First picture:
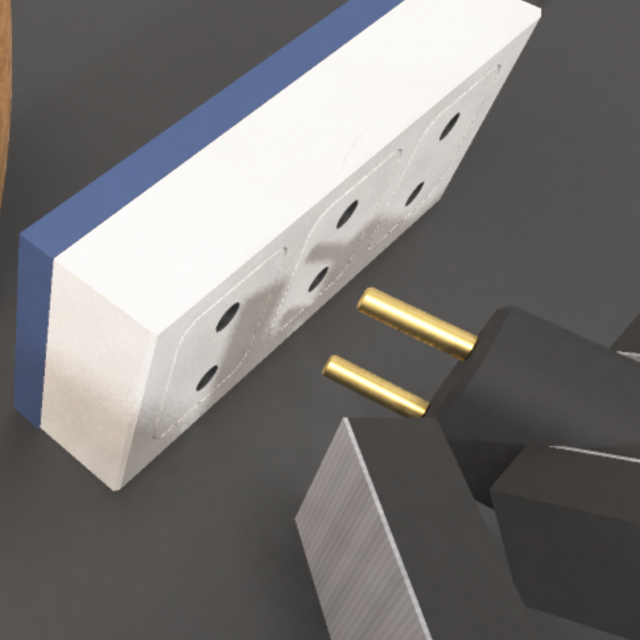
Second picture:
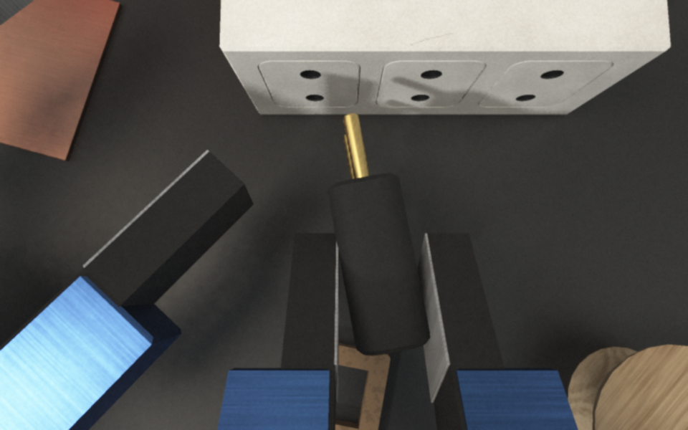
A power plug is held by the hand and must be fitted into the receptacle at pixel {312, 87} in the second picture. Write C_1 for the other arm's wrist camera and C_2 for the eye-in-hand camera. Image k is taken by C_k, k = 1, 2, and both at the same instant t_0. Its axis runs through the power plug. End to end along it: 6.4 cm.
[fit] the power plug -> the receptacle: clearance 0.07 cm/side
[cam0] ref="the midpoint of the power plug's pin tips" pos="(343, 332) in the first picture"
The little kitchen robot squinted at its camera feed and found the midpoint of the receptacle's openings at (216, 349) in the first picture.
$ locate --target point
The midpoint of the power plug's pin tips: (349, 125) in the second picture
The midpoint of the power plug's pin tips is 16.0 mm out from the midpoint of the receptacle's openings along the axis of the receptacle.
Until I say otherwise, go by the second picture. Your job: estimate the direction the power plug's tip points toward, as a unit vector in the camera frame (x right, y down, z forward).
[-0.18, -0.98, 0.09]

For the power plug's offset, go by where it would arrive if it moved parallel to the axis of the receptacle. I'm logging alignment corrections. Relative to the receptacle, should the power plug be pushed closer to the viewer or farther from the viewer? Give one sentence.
It should be pushed farther from the viewer.

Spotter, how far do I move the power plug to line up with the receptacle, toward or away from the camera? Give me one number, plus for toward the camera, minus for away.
-9.8 mm

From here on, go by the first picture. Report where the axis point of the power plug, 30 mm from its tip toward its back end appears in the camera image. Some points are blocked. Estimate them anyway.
(517, 418)

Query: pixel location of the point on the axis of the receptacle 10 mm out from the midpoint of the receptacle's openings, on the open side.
(260, 381)

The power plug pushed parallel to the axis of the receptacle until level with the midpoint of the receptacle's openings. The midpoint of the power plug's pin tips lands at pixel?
(268, 282)

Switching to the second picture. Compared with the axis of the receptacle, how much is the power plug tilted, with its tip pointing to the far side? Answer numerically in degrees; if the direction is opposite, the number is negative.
0

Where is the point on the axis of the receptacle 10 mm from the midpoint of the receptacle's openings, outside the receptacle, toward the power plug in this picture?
(312, 116)

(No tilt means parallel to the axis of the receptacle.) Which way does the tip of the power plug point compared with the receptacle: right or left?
Left

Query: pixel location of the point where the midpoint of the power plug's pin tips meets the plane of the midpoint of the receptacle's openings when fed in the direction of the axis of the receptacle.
(349, 74)

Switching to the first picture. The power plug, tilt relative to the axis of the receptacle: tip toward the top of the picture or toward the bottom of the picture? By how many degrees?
down, 8°

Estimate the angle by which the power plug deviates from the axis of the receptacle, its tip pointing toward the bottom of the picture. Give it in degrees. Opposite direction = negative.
+8

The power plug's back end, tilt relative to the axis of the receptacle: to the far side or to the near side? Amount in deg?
far side, 7°
